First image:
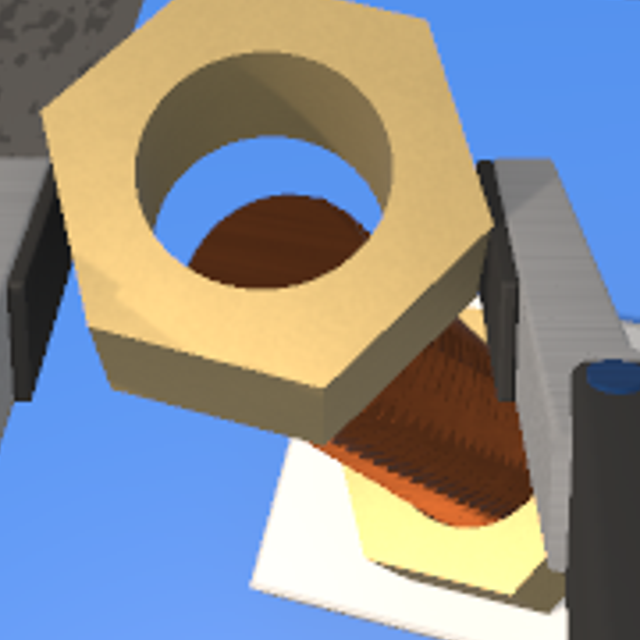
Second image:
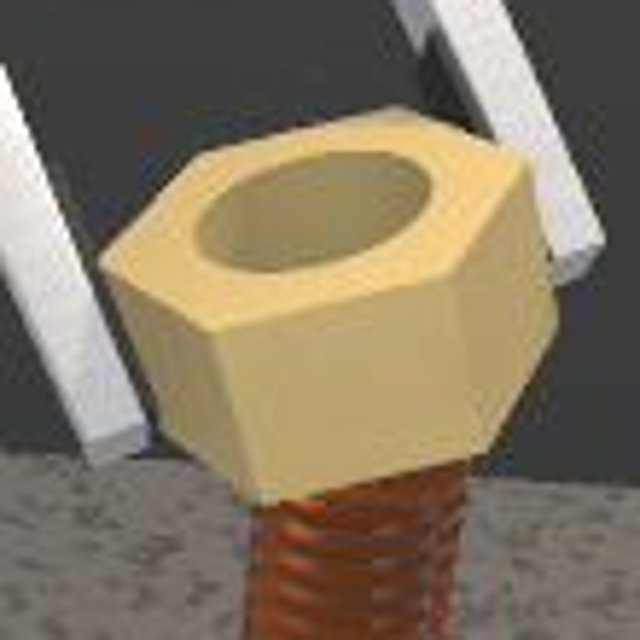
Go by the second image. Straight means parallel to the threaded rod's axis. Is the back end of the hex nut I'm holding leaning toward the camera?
Yes.
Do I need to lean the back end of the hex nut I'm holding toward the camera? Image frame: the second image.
No.
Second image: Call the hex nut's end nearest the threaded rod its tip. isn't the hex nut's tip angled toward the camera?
no
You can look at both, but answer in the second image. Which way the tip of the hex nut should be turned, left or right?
It should be turned to the left.
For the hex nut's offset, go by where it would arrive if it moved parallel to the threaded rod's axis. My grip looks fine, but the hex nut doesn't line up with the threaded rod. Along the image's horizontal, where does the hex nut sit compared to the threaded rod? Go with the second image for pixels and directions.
To the left of it.
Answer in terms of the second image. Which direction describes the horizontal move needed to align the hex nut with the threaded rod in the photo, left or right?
Right
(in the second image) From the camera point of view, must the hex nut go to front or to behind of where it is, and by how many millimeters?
To behind, 3.4 mm
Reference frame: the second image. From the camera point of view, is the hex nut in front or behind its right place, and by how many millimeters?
In front, 3.4 mm
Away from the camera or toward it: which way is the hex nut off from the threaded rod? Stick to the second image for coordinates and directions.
toward
